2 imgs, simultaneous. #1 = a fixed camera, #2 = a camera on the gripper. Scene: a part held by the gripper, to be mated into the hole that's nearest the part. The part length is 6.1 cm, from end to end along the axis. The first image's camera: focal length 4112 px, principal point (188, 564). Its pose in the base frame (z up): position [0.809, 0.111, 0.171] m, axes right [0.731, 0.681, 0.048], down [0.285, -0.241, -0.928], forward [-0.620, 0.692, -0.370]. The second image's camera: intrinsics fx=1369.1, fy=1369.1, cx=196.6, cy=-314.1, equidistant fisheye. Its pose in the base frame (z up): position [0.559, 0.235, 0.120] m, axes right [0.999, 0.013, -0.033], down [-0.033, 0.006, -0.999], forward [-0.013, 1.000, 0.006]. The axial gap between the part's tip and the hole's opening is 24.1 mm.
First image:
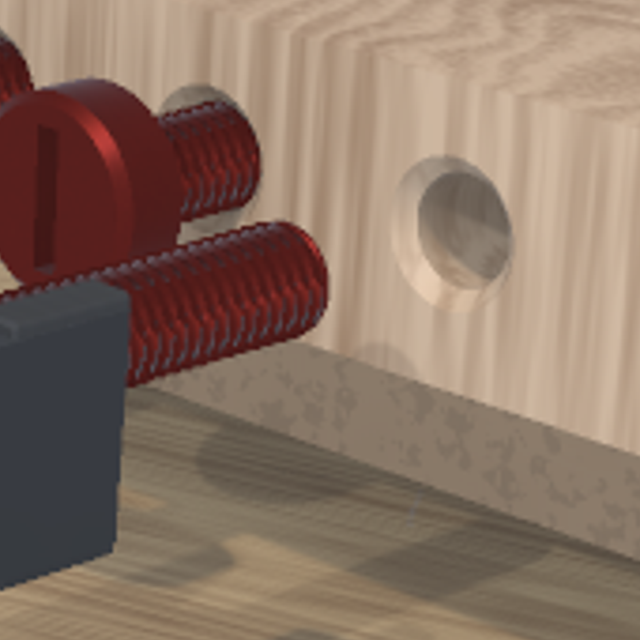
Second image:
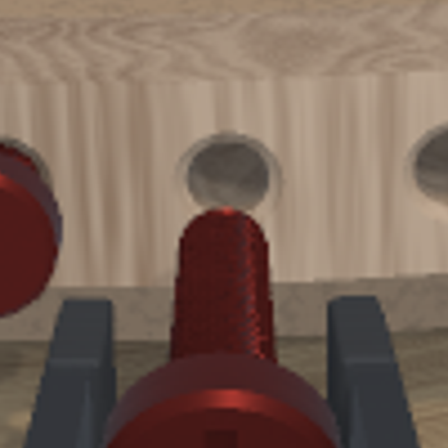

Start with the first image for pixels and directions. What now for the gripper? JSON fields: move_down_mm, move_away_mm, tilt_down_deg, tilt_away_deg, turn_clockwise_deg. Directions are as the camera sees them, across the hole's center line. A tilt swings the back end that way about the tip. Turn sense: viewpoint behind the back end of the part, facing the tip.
{"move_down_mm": 0.4, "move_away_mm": -0.8, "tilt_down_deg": 0, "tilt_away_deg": 0, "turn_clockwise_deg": 0}
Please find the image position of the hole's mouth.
(450, 234)
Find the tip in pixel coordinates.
(288, 277)
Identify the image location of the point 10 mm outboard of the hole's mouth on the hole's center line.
(387, 253)
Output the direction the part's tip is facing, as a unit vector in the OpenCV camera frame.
[0.69, -0.24, 0.69]
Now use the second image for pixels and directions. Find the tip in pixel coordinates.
(222, 246)
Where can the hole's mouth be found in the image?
(228, 184)
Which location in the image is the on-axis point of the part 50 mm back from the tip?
(221, 439)
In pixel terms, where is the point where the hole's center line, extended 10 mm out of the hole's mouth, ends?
(228, 208)
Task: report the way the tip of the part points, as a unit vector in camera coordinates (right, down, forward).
[0.02, 0.01, 1.00]
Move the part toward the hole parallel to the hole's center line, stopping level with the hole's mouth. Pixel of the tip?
(222, 183)
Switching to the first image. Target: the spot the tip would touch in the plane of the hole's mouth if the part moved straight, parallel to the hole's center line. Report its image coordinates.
(444, 232)
